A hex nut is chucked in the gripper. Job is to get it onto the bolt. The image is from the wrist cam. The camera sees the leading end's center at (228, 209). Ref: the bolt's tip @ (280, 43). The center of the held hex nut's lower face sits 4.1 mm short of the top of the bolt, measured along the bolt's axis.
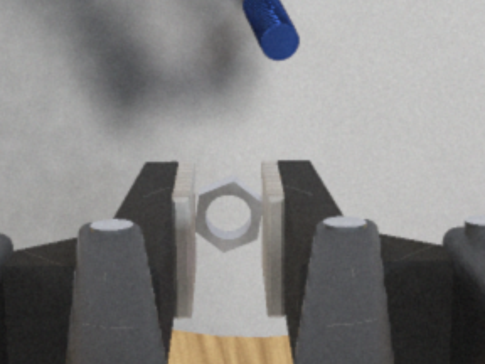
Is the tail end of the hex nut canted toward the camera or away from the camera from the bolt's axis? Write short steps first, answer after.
Leading end at (228, 209)
10 mm back along its center line: (228, 225)
If it were straight, that would be at (240, 246)
The difference has a component of 20.5 px toward the camera
At about 5.6 px/mm, that's 20.5 / 5.6 = 3.7 mm
Its tail end leans asin(3.7 / 10) = 22° that way, so its leading end points away from the camera
Final answer: toward

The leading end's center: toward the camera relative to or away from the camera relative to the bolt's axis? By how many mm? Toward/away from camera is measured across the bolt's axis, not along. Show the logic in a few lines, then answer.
Leading end at (228, 209), bolt at (280, 43)
Gap along the axis ≈ 4.1 mm
Pushed straight on, it lands at (223, 195)
Its miss has a component of 119.4 px away from the camera
Scale that way ≈ 5.73 px/mm
Offset = 119.4 / 5.73 = 20.8 mm
Final answer: away, 20.8 mm

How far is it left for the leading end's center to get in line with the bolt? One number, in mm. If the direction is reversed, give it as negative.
-16.4

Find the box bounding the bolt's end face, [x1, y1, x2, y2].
[261, 25, 299, 61]

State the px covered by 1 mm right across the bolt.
6.9

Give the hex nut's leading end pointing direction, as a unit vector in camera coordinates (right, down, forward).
[-0.03, -0.25, 0.97]

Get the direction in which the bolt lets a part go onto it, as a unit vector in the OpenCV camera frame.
[-0.19, -0.54, 0.82]
